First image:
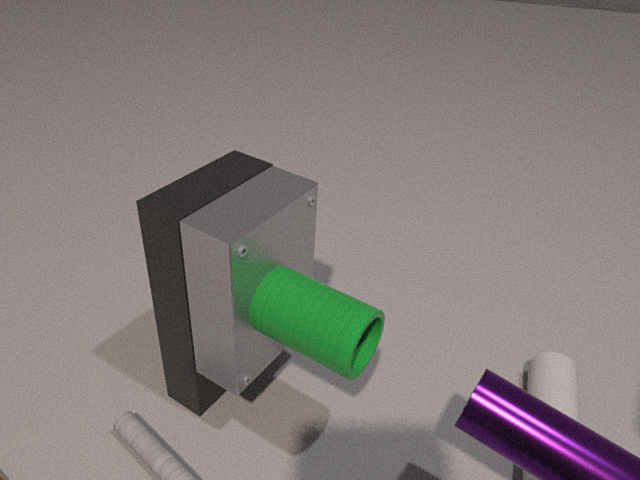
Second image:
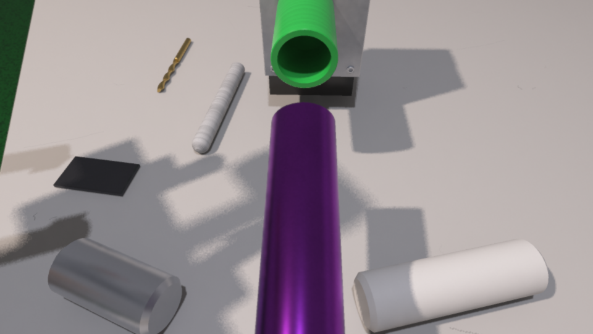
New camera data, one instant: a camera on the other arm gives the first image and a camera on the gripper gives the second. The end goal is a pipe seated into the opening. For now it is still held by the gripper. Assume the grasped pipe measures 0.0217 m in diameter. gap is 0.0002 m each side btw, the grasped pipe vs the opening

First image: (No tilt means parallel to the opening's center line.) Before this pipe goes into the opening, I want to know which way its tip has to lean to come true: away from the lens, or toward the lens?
Away from the lens

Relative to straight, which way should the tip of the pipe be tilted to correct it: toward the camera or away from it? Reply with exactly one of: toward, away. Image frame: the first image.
away

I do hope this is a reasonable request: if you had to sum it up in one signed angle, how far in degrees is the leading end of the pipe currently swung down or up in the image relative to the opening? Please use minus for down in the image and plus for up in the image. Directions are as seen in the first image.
+5°
